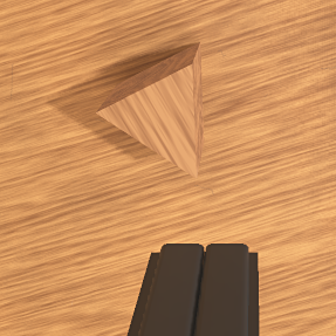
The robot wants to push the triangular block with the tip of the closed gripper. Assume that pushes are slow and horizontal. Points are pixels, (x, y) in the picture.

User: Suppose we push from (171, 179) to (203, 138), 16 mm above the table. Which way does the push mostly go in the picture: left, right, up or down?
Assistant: up

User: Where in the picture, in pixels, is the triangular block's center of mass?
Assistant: (168, 104)

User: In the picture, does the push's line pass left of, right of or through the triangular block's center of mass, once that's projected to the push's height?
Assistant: Right of it

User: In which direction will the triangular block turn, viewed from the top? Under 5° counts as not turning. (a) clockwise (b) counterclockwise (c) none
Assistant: b
